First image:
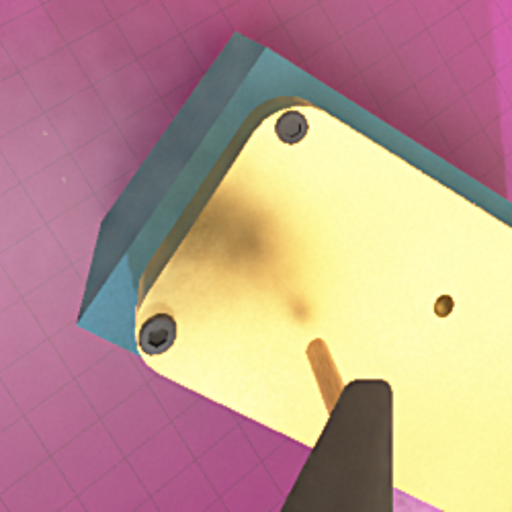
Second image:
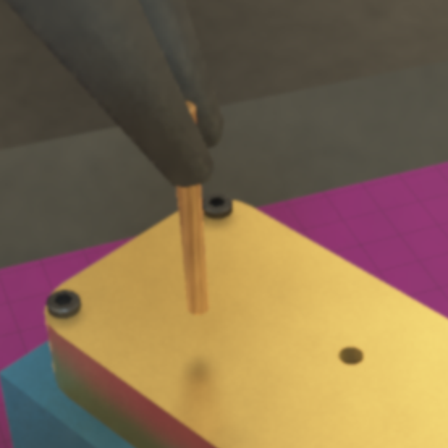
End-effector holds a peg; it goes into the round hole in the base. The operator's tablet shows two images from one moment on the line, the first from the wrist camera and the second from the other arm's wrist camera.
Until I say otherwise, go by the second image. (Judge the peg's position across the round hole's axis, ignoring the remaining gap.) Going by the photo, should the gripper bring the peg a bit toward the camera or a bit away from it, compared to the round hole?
A bit toward the camera, 4 mm.
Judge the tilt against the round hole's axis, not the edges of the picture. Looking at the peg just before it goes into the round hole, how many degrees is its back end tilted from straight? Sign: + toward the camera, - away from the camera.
-3°
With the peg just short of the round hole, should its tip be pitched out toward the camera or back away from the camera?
Back away from the camera
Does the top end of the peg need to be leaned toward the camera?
Yes
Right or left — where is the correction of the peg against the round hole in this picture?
Right
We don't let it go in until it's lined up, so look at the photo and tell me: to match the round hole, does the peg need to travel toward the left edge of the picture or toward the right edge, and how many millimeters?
Toward the right edge, 28 mm
